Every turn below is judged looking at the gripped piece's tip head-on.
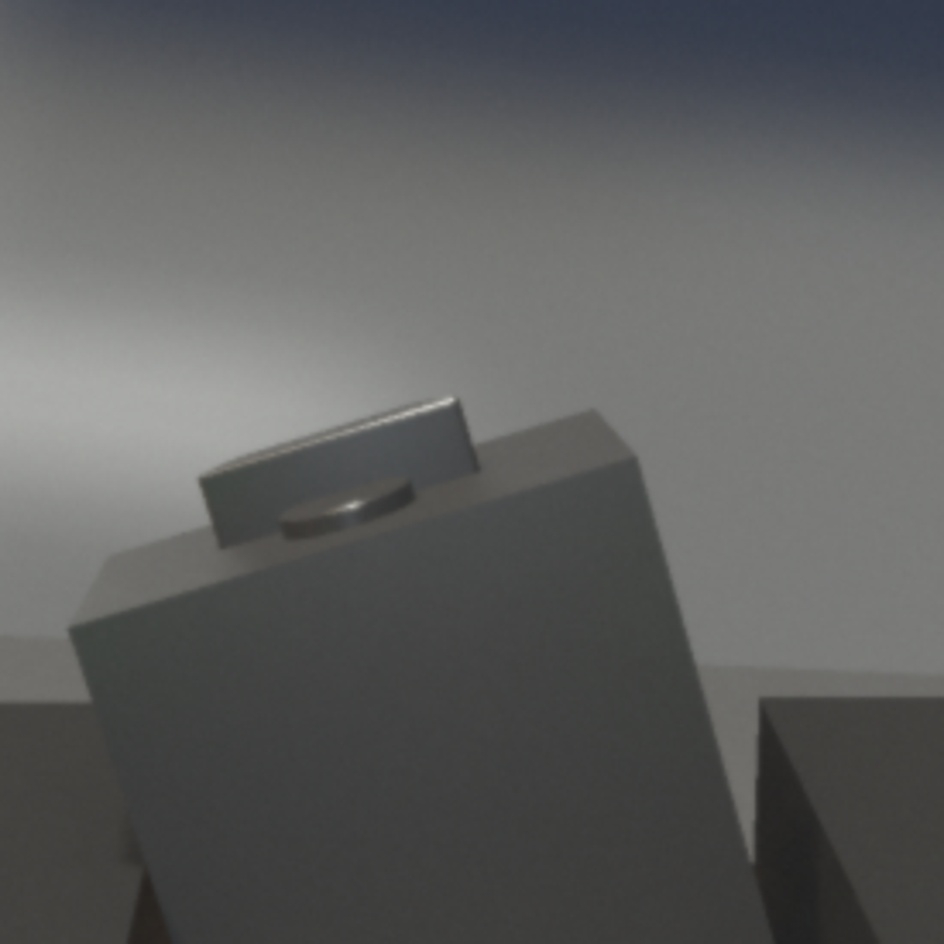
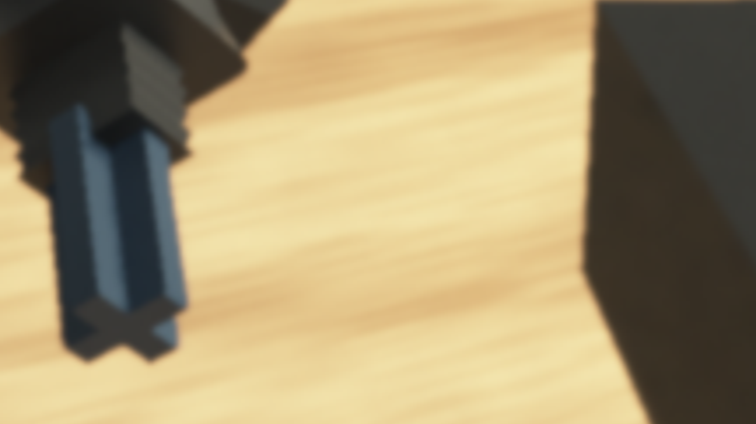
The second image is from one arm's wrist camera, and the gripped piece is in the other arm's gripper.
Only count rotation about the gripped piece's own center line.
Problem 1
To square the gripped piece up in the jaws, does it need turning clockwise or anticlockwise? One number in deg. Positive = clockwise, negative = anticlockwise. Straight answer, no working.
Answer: -16
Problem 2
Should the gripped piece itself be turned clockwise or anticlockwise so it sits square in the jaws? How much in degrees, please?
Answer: 16° anticlockwise
